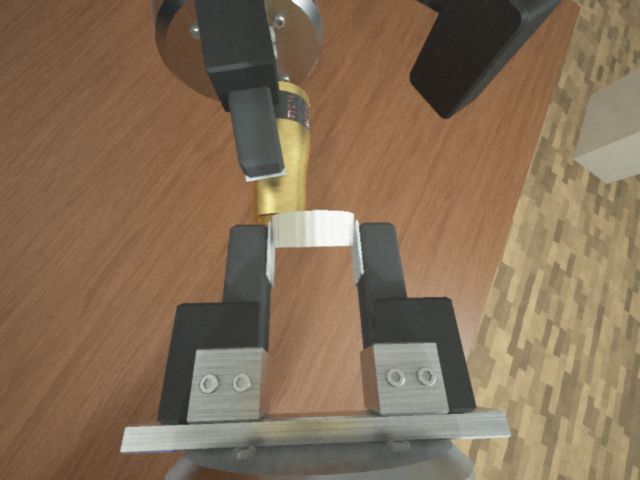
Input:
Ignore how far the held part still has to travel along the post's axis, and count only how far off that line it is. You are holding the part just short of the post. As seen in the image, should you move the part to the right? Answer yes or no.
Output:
No
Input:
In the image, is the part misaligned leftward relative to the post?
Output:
No
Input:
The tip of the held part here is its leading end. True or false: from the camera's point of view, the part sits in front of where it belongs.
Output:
True
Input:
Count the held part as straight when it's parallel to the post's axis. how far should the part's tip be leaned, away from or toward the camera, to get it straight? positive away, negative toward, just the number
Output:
+7°
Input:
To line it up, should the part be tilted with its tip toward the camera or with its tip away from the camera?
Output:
Tilt it 7° with its tip away from the camera.
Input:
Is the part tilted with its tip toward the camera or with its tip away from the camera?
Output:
It's tilted 7° with its tip toward the camera.
